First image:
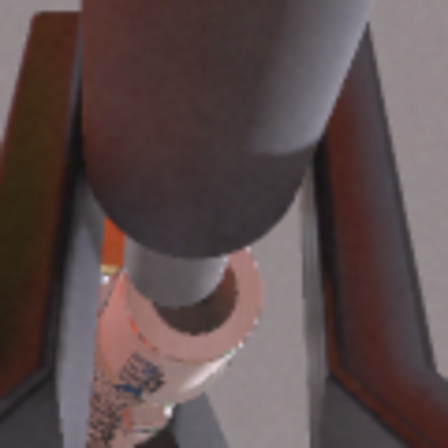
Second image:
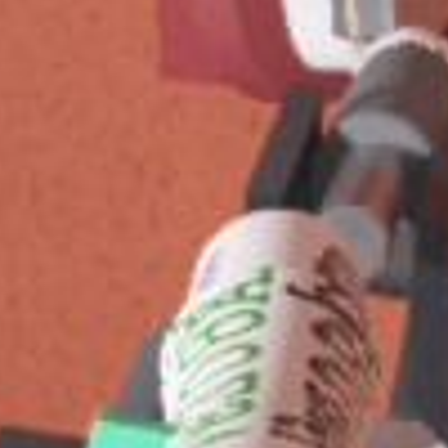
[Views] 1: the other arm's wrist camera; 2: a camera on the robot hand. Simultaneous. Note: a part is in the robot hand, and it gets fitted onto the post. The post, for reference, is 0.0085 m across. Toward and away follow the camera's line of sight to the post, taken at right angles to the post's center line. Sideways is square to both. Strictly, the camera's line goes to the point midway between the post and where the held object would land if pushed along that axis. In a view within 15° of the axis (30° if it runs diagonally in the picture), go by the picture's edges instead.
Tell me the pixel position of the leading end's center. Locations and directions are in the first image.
(194, 289)
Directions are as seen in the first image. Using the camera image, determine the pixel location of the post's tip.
(174, 257)
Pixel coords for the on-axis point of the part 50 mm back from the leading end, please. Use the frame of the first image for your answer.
(130, 367)
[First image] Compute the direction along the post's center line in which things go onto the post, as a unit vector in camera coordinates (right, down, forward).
[0.08, -0.43, -0.90]
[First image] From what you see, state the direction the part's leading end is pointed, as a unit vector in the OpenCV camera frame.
[0.19, -0.40, -0.90]
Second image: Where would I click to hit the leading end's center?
(280, 289)
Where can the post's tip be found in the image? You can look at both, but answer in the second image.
(349, 246)
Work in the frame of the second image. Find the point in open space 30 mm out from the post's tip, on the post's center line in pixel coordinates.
(312, 341)
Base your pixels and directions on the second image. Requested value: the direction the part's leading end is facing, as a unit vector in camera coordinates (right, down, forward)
[-0.17, -0.20, 0.96]
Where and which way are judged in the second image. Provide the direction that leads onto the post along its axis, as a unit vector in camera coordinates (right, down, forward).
[-0.06, -0.21, 0.98]
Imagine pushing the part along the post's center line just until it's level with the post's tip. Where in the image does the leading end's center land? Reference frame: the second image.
(322, 199)
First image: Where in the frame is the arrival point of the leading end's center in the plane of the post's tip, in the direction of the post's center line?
(214, 206)
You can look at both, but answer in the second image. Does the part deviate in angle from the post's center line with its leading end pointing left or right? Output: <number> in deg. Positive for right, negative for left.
-6
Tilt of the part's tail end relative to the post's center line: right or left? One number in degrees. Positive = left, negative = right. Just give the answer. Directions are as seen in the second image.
-6
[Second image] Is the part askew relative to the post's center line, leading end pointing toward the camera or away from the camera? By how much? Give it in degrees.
away, 3 degrees
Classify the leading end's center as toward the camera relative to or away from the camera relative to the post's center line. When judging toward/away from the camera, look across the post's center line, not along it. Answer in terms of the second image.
toward
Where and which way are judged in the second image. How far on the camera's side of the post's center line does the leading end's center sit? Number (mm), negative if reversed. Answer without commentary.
+3.5
